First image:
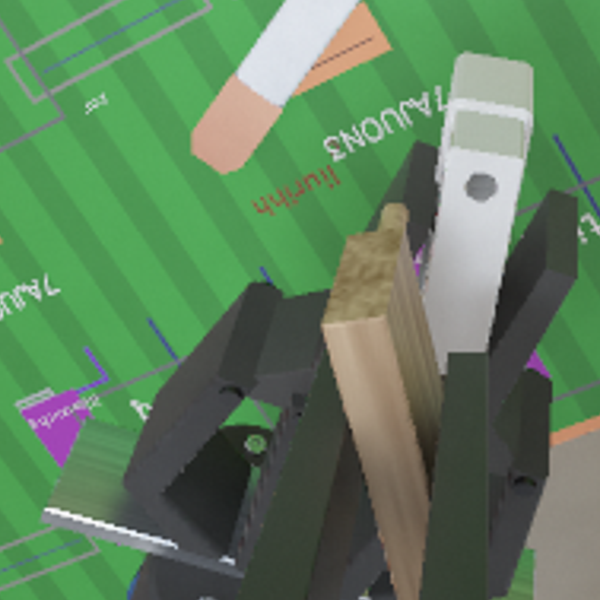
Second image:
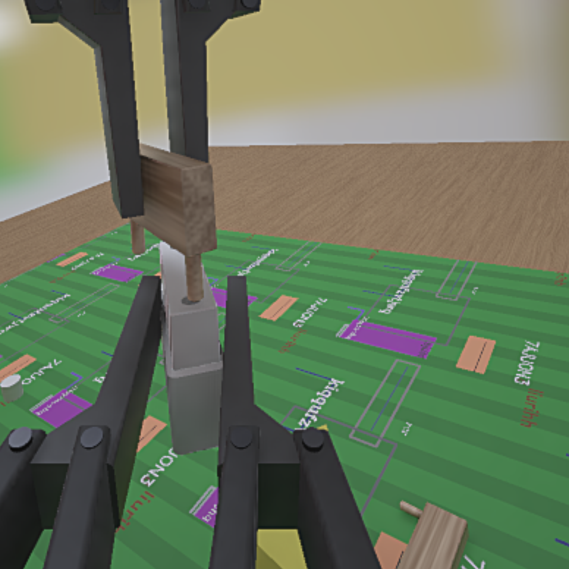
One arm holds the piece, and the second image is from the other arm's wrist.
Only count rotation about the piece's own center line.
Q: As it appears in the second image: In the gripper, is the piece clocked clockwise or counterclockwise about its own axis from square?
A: Counterclockwise
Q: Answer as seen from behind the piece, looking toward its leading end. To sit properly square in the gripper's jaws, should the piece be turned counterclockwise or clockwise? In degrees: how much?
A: Clockwise, 11°
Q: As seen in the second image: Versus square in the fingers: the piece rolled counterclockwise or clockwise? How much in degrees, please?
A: Counterclockwise, 11°
